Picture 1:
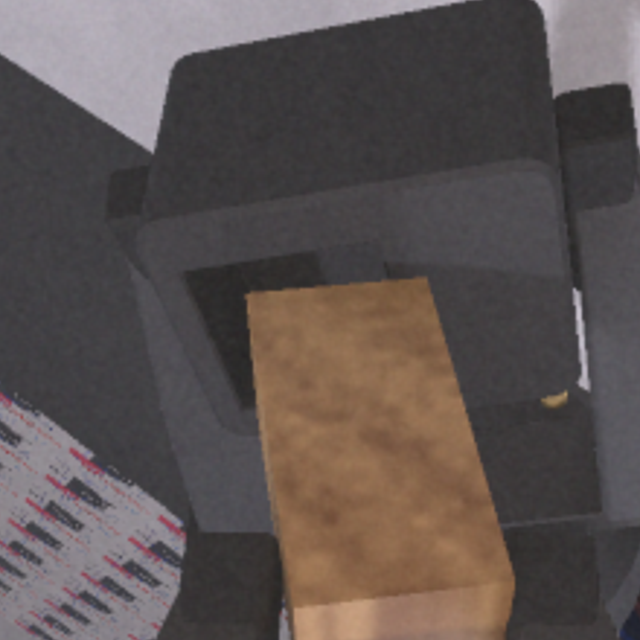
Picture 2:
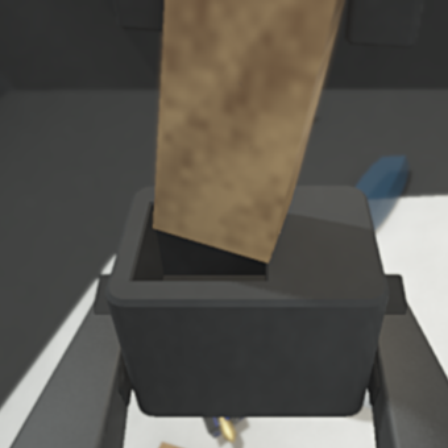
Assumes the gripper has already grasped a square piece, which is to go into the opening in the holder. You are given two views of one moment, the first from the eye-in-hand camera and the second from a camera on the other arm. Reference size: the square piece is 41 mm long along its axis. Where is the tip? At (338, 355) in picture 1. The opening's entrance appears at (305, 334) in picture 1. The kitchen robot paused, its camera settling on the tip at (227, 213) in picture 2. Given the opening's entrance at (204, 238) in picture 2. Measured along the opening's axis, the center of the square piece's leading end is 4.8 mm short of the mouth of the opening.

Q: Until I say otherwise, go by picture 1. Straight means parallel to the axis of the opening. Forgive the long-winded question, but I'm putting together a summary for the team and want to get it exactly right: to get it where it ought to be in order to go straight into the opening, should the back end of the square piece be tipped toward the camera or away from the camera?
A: Away
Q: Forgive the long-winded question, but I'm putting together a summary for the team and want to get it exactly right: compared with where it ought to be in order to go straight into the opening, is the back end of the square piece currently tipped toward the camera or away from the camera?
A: Toward
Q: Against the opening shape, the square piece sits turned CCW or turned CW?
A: CW
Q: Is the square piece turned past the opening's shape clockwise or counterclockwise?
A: clockwise
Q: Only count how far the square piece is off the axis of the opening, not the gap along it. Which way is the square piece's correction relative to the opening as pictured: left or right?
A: Left
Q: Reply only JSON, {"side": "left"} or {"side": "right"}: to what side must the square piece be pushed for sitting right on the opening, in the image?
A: {"side": "left"}
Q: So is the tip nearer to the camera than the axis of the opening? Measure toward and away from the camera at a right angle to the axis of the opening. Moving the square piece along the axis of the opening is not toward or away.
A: Yes
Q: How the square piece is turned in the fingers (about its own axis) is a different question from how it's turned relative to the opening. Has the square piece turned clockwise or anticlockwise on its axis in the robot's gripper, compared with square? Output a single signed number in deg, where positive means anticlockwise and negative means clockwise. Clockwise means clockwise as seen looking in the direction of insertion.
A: -2.0
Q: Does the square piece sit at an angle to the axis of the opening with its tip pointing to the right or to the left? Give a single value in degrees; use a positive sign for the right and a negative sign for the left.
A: -10.3
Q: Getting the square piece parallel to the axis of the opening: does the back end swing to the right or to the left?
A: Left
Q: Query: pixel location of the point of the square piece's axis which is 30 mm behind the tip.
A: (382, 564)
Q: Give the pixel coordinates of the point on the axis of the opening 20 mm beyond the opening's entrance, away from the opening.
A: (294, 467)
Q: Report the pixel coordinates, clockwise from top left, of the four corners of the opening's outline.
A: (181, 274), (377, 243), (416, 388), (243, 411)
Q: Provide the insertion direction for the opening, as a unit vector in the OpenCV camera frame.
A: [0.01, -0.83, 0.56]
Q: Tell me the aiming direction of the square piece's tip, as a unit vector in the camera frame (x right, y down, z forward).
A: [-0.18, -0.79, 0.58]
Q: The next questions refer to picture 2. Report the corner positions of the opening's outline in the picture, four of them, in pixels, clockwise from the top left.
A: (151, 202), (265, 202), (266, 279), (131, 279)
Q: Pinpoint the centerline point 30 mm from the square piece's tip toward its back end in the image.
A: (259, 23)
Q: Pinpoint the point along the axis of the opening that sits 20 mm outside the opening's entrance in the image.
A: (193, 129)
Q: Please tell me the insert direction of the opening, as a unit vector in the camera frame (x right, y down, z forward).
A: [0.00, 0.70, 0.72]
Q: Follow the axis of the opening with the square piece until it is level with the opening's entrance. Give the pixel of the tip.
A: (228, 236)
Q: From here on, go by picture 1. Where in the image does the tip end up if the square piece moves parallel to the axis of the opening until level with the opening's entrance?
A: (340, 325)
